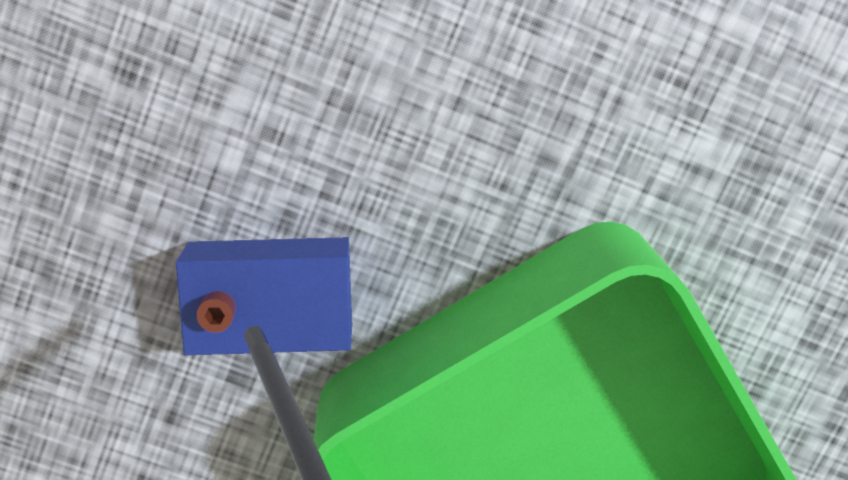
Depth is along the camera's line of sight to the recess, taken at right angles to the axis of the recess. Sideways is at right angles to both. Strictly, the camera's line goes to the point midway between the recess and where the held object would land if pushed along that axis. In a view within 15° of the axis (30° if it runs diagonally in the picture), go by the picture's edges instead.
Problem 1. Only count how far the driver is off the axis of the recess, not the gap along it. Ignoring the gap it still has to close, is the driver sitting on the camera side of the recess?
Yes

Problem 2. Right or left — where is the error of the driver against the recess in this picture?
Right

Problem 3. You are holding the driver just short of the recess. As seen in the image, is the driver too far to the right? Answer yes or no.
Yes

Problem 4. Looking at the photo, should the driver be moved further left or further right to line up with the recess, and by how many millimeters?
Further left, 10.1 mm

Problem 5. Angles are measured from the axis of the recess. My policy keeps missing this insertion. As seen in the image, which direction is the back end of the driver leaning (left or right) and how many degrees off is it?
Right, 15.9 degrees

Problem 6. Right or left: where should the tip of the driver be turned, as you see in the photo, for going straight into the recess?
right
